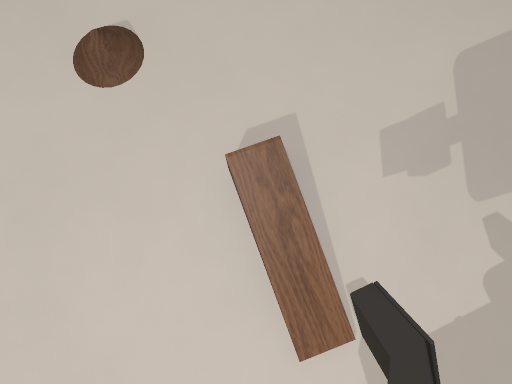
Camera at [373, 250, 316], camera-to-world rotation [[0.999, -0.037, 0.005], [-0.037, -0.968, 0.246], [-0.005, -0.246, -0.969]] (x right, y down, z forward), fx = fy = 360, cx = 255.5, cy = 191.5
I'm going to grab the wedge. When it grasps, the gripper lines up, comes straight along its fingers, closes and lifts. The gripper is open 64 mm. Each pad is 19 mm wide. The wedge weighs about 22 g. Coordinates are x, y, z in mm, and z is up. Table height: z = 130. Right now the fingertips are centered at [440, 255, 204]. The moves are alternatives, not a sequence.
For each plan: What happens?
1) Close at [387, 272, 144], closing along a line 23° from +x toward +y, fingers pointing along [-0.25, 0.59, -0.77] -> It's held firmly, and lifts cleanly.
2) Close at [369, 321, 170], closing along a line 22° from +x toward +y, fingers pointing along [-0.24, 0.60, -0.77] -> The fingers miss it, and close on air.
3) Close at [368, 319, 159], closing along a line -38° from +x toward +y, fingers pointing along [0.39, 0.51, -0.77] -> The fingers miss it, and close on air.
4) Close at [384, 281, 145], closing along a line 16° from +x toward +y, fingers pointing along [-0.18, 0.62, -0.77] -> It's held firmly, and lifts cleanly.
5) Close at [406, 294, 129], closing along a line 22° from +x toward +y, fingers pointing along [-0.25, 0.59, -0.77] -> A finger hits the wedge on the way in.
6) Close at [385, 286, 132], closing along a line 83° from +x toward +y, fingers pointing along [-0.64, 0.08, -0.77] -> A finger hits the wedge on the way in.
